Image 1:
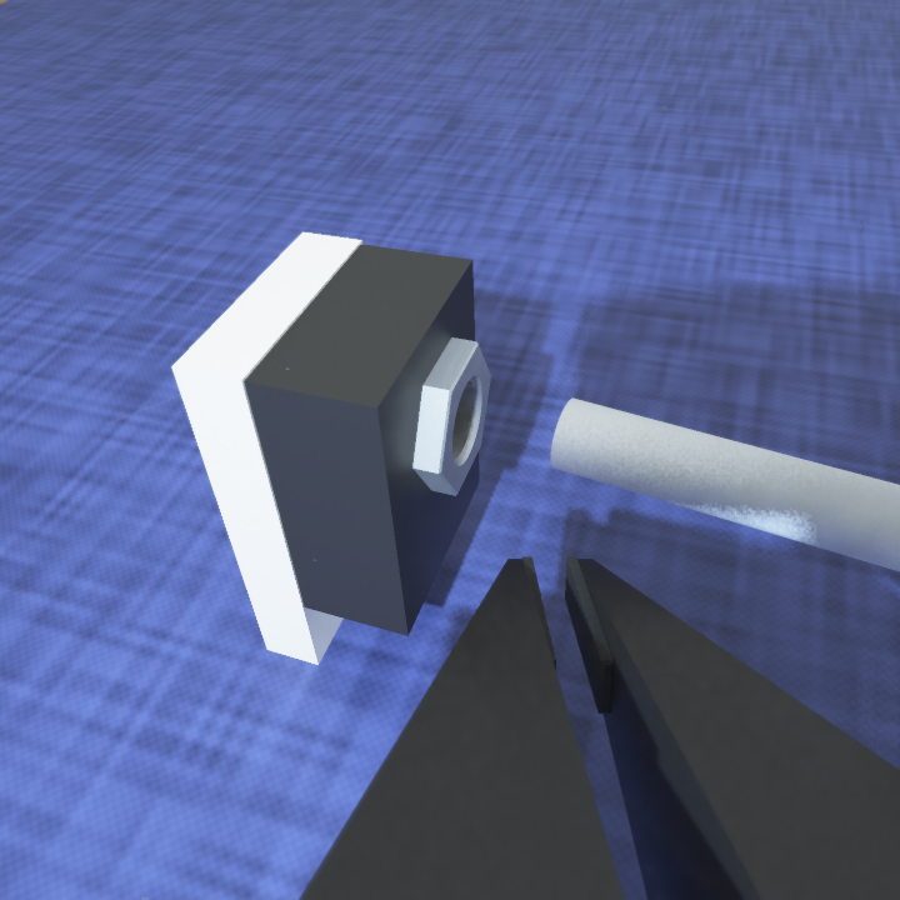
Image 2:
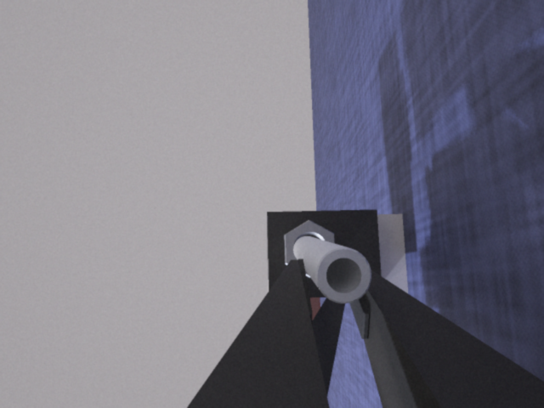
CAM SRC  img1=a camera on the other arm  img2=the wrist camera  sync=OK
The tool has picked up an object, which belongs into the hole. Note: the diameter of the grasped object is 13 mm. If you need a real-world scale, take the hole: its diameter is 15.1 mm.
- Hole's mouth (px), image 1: (467, 420)
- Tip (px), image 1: (563, 433)
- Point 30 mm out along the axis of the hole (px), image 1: (625, 451)
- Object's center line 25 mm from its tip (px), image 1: (702, 472)
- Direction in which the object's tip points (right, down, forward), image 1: [-0.89, -0.27, 0.36]
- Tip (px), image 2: (307, 249)
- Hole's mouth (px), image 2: (310, 248)
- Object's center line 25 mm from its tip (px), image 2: (311, 253)
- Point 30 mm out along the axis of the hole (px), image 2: (315, 244)
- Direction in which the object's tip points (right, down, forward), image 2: [0.00, 0.05, 1.00]
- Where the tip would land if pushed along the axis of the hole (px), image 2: (304, 252)
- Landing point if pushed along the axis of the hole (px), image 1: (464, 413)
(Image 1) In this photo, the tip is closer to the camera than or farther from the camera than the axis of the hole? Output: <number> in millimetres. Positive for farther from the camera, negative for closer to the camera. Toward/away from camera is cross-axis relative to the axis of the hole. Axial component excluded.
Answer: -3.5
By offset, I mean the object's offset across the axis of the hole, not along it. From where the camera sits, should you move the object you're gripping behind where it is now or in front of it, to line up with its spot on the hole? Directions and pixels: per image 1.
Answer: Behind
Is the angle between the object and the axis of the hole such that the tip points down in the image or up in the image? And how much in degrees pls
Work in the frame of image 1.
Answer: 5 degrees up
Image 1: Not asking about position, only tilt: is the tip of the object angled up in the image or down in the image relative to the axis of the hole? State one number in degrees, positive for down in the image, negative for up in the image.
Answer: -5
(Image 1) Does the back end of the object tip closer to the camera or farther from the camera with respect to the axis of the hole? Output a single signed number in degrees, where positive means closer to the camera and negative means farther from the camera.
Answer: 5
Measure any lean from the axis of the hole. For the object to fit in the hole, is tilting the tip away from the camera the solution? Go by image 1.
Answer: No
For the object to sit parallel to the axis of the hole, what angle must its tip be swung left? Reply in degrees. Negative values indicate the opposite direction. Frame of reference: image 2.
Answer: 0
